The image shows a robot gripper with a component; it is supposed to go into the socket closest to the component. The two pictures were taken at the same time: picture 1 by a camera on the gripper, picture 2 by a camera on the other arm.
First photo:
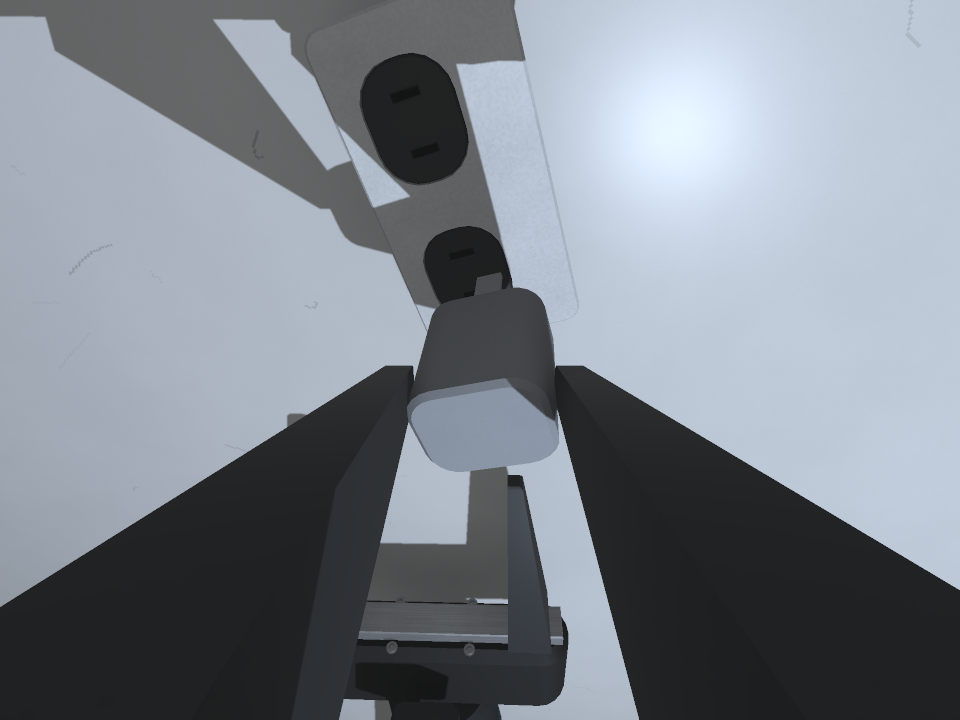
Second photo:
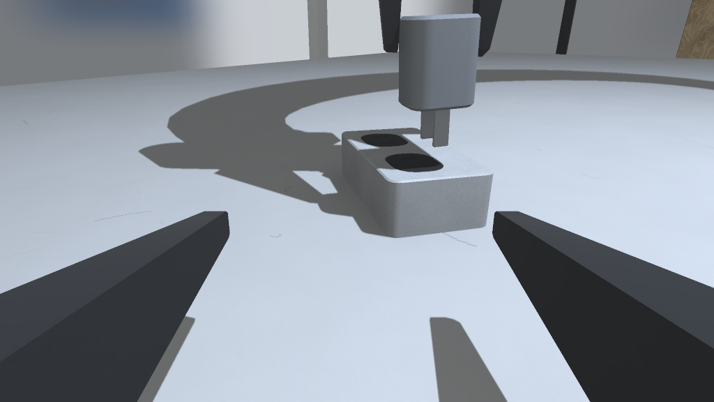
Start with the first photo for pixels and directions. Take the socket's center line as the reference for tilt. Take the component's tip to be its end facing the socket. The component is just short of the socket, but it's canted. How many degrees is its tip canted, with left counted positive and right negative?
-2°
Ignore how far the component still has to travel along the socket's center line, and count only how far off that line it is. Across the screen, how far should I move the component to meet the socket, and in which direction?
8 mm to the left
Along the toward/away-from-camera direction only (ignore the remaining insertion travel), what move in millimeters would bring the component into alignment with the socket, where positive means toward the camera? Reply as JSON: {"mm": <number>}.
{"mm": 1}
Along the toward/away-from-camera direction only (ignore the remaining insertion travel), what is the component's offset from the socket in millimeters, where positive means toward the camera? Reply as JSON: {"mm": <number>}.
{"mm": -1}
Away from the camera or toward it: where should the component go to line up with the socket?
Toward it
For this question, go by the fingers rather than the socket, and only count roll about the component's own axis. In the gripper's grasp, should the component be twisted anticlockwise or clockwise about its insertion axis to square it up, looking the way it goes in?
Clockwise
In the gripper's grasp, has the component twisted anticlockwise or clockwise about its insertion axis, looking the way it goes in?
Anticlockwise
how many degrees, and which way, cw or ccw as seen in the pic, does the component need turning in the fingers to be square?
17° cw
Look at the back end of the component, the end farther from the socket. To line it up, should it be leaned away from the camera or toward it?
Toward it
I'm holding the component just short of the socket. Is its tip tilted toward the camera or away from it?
Toward the camera.
